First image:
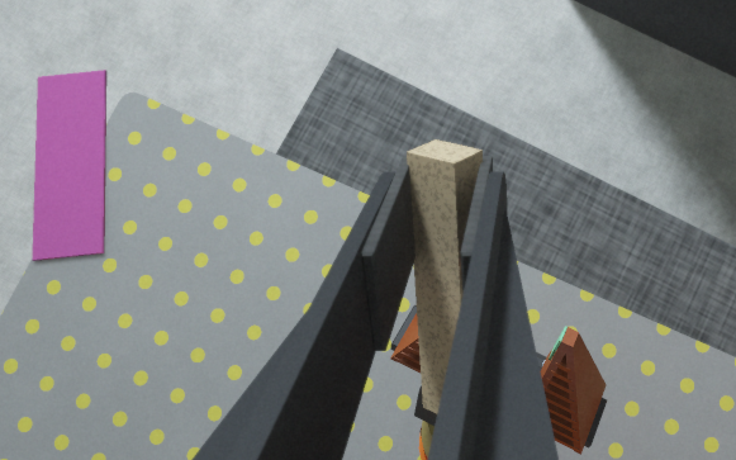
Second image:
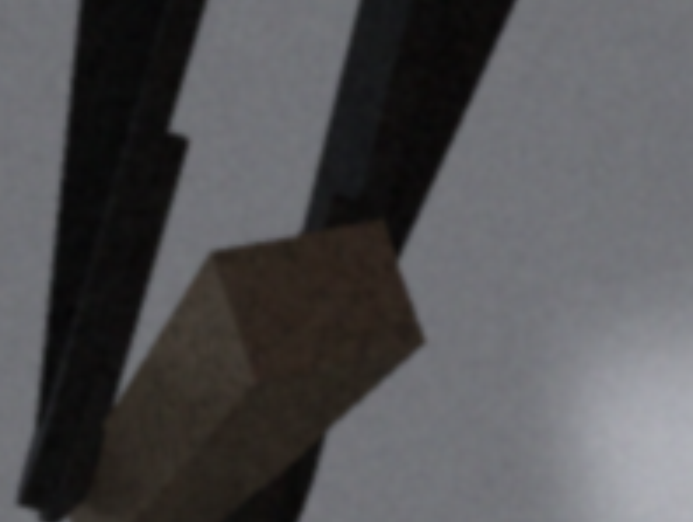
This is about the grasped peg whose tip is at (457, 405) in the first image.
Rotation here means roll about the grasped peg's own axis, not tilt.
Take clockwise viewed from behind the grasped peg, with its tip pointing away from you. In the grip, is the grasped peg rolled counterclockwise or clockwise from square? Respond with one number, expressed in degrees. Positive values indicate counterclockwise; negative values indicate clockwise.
-31

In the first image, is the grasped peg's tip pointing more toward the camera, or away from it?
away
